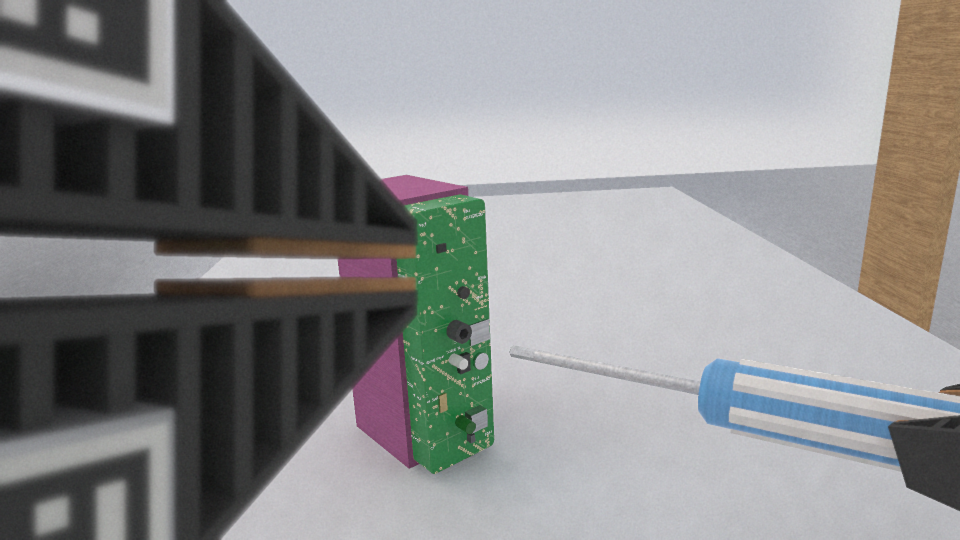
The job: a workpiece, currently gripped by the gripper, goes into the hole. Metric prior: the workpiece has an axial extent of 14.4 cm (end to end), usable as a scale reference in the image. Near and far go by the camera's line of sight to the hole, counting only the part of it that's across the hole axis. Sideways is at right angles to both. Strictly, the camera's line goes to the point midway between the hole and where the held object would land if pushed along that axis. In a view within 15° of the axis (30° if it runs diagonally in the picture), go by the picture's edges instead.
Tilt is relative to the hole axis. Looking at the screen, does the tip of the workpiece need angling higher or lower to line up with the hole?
Higher

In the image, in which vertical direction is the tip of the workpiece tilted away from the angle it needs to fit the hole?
Down

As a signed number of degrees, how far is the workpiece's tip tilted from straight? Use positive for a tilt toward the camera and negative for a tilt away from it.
+17°

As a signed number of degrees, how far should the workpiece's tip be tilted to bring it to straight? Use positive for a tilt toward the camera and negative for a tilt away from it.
-17°

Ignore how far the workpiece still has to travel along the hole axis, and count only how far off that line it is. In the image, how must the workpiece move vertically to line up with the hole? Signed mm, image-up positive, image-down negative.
-2.0 mm

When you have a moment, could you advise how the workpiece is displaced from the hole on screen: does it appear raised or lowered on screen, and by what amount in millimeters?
Raised, 2.0 mm

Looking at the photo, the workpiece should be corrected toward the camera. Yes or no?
Yes

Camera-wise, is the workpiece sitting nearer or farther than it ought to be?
farther
